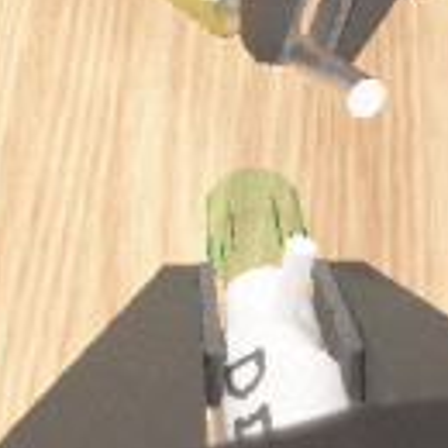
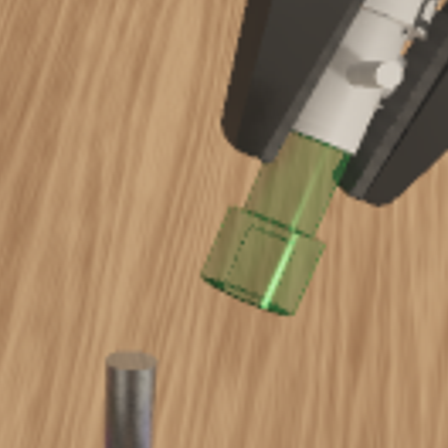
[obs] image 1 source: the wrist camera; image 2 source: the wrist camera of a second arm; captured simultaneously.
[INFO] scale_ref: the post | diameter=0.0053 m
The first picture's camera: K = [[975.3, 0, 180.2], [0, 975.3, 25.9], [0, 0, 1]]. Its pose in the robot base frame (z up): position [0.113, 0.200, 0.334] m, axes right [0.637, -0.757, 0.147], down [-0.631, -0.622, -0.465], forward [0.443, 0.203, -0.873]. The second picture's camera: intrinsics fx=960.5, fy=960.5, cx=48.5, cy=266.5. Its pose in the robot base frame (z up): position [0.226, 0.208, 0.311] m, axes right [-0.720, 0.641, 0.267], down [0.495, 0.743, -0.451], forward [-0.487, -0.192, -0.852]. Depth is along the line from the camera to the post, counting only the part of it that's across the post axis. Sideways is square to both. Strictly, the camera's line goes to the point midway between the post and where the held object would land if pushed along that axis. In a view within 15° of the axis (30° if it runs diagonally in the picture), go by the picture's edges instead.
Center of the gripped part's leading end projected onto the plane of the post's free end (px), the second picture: (244, 314)
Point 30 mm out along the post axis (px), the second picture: (141, 60)
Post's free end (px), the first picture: (366, 98)
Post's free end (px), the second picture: (131, 360)
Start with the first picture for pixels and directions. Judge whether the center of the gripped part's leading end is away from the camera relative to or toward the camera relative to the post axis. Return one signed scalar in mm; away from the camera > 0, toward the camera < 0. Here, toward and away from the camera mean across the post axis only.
-4.7
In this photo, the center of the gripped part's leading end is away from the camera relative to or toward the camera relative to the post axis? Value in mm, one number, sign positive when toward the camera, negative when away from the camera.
4.7
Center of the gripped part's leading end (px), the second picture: (246, 296)
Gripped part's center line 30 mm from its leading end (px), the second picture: (354, 47)
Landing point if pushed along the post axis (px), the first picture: (244, 200)
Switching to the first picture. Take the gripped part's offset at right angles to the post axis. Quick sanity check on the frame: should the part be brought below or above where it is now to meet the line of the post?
Above
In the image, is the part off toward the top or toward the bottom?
Bottom
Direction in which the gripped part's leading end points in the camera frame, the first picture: [-0.01, -0.35, 0.94]
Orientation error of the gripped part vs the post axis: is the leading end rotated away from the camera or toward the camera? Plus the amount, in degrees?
Away, 15°
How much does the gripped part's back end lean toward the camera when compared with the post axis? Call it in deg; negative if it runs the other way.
15
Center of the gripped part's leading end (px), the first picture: (252, 208)
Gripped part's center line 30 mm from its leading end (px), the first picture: (277, 377)
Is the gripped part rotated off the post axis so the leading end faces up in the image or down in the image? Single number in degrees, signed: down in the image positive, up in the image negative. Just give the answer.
-16
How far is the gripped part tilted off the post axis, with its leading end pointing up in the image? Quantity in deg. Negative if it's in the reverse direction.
16
